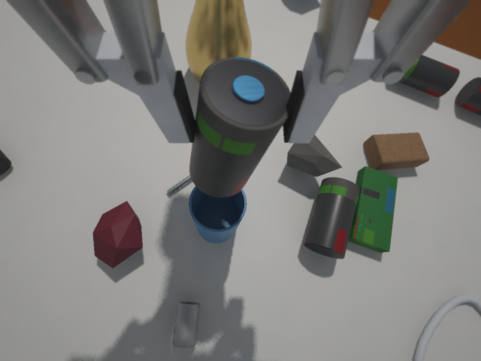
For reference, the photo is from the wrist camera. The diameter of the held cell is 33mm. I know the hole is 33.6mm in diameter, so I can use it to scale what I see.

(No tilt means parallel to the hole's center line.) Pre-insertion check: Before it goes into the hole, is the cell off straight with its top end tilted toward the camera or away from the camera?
Its top end is tilted 5.7° away from the camera.
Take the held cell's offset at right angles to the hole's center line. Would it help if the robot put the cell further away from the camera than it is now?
No
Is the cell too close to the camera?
No.
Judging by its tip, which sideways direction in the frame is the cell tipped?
Left
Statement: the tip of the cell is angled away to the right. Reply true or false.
false
